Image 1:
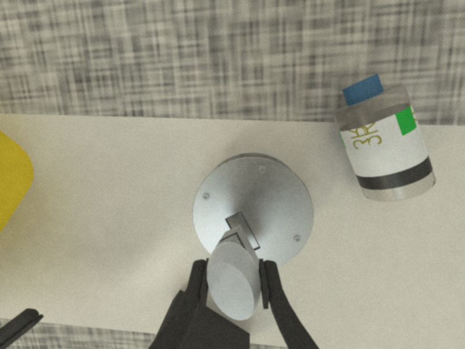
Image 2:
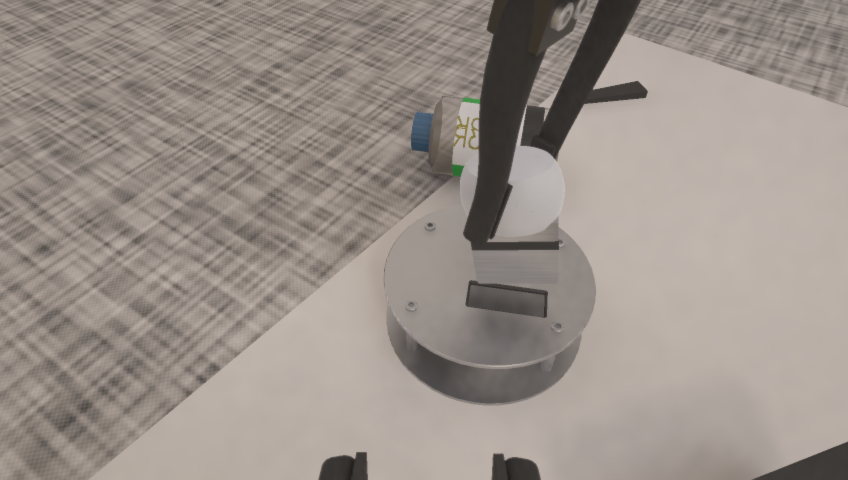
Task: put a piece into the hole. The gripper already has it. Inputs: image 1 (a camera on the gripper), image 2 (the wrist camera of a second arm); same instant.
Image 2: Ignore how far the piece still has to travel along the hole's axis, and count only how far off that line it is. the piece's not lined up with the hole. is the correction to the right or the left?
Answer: to the left
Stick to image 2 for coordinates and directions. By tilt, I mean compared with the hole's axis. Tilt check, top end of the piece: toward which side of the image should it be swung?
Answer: Right
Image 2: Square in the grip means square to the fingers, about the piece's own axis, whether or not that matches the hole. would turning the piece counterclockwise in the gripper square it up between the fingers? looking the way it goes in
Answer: no
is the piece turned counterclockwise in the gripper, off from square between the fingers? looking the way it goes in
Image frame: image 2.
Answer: yes
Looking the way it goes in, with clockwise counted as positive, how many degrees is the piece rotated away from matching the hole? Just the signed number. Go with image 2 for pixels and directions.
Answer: -1.9
